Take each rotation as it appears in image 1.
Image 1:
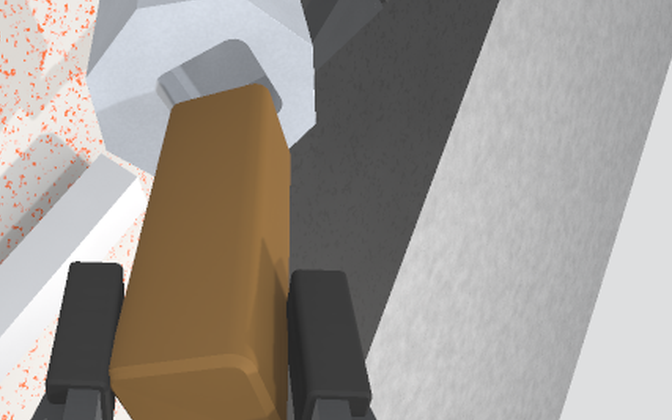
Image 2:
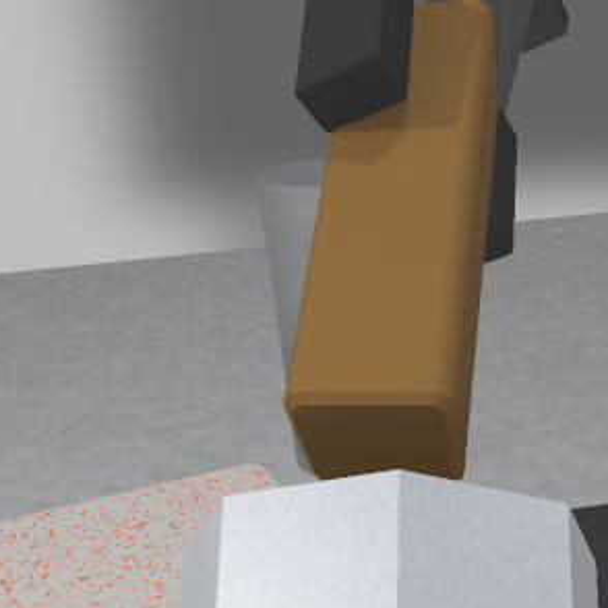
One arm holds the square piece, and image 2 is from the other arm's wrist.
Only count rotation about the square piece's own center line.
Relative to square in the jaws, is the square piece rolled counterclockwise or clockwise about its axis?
Counterclockwise
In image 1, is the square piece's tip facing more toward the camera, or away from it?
Away
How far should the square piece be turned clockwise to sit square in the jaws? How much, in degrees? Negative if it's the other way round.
22
